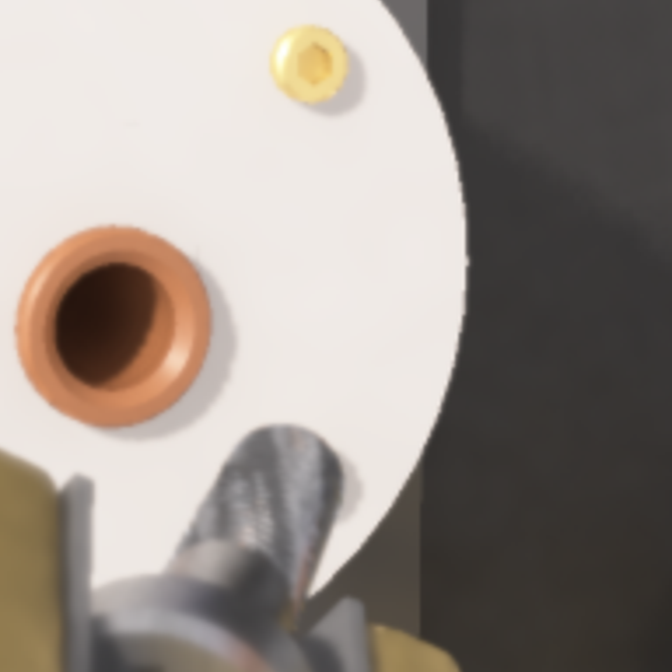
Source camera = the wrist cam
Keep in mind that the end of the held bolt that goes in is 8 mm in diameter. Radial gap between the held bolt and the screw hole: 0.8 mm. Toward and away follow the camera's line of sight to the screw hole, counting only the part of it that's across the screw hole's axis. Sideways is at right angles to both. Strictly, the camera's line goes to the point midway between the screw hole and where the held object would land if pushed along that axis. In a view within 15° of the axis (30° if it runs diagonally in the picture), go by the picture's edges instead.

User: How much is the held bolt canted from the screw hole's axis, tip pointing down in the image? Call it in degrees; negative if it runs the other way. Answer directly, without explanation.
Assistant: -18
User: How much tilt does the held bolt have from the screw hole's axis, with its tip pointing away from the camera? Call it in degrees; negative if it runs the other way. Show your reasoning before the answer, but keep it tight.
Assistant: Tip at (285, 480)
30 mm back along its center line: (204, 652)
If it were straight, that would be at (507, 602)
The difference has a component of 210.8 px toward the camera
At about 17.03 px/mm, that's 210.8 / 17.03 = 12.4 mm
Its rear end leans asin(12.4 / 30) = 24° that way, so its tip points away from the camera
=> 24
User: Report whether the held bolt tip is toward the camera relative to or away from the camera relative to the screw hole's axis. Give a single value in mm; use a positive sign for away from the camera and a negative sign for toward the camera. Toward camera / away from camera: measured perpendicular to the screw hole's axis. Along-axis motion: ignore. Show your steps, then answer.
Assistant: Tip at (285, 480), screw hole at (120, 329)
Gap along the axis ≈ 28.2 mm
Pushed straight in, it lands at (135, 399)
Its miss has a component of 45.8 px away from the camera
Scale that way ≈ 12.64 px/mm
Offset = 45.8 / 12.64 = 3.6 mm
=> 3.6
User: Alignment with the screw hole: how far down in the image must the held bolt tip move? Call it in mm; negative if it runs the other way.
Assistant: -4.0
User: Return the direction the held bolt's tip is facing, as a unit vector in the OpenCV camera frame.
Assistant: [0.19, -0.11, 0.98]
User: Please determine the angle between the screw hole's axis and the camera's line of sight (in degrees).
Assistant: 21°
